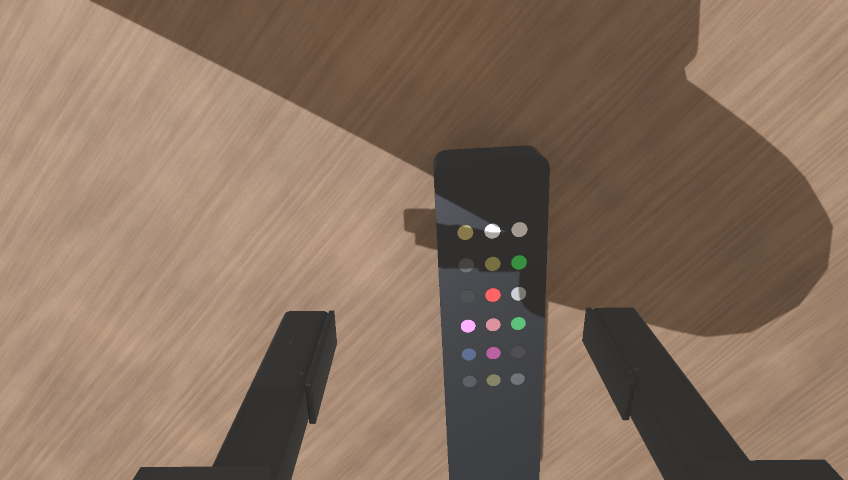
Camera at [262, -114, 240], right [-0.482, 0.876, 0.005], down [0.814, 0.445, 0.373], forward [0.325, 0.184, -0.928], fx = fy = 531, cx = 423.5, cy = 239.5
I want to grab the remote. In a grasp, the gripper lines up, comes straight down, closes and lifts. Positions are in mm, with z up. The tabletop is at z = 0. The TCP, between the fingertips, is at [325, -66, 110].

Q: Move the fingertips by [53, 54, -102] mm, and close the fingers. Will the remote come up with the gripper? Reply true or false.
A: true
